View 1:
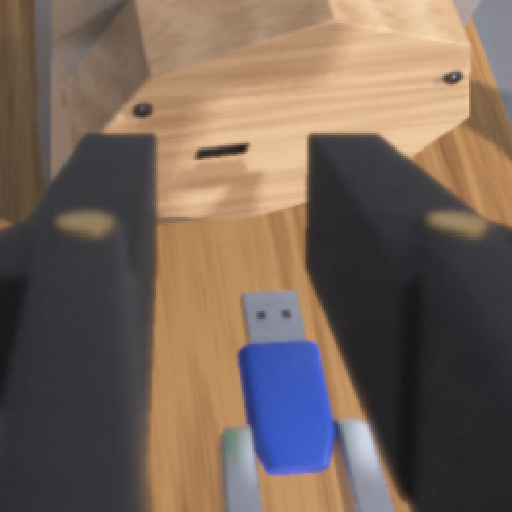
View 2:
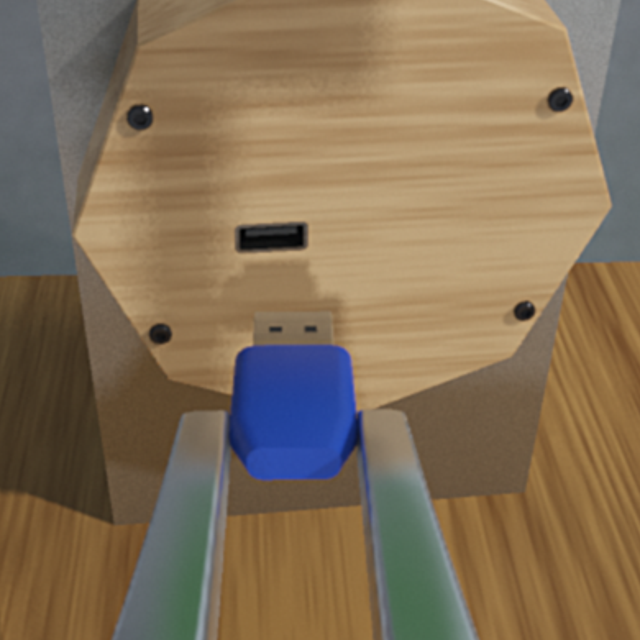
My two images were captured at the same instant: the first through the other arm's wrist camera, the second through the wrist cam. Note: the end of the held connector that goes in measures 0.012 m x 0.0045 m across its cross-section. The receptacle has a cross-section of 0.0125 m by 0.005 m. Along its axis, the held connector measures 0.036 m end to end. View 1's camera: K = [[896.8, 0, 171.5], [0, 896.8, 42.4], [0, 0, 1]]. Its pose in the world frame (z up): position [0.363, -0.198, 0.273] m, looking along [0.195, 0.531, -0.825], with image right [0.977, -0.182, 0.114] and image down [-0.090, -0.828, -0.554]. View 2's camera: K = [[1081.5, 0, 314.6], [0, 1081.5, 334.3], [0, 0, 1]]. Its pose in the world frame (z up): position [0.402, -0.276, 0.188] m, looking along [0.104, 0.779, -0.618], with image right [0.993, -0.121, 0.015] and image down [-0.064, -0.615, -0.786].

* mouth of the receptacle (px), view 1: (221, 151)
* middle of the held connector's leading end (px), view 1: (267, 294)
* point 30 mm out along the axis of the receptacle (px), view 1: (248, 266)
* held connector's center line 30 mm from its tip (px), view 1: (292, 438)
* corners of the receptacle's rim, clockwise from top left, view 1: (198, 149), (247, 143), (243, 152), (196, 158)
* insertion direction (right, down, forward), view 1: [-0.18, -0.83, 0.53]
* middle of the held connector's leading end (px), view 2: (293, 323)
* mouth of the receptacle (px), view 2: (271, 237)
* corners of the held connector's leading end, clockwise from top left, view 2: (254, 310), (331, 310), (331, 335), (254, 336)
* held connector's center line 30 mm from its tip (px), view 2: (293, 436)
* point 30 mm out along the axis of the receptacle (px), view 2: (287, 334)
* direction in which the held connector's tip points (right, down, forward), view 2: [-0.02, -0.51, 0.86]
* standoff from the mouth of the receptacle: 40.1 mm
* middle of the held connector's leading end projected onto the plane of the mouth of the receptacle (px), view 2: (270, 191)
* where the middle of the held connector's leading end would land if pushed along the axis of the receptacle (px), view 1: (227, 132)
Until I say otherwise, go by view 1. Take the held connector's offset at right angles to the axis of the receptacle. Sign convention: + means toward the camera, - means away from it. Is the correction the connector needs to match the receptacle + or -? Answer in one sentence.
The correction is -.
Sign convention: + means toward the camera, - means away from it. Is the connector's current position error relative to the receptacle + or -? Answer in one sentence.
The error is +.
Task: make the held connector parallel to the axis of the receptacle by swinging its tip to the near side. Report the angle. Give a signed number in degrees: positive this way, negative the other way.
9.1
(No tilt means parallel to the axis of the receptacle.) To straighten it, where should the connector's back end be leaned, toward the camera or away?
It should be leaned away from the camera.
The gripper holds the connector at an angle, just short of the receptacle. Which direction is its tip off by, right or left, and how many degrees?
Right, 3.6 degrees
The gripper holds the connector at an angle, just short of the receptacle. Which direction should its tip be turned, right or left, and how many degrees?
Left, 3.6 degrees
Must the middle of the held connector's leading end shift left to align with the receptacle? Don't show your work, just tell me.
yes
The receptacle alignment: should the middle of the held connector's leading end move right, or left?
left
